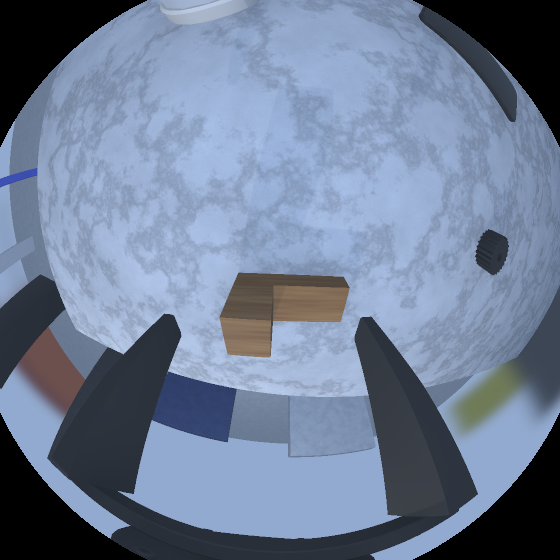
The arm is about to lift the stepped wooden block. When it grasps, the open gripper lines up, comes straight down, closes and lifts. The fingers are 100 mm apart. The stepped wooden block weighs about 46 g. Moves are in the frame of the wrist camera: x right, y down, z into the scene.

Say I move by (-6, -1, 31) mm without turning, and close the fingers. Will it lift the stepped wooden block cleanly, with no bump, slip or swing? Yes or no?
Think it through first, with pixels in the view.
Open fingertips: (190, 313) and (331, 316)
Their height above the table: 31 mm
Way in: clear.
The fingers overlap it by 22 mm from their tips.
Width at the pads: 28 mm
Once gripped, the pads press on it head-on.
Weight: about 46 g
Center of mass: (275, 306), 16 mm horizontally from the middle of where it's gripped
The pads can hold that.
Answer: Yes
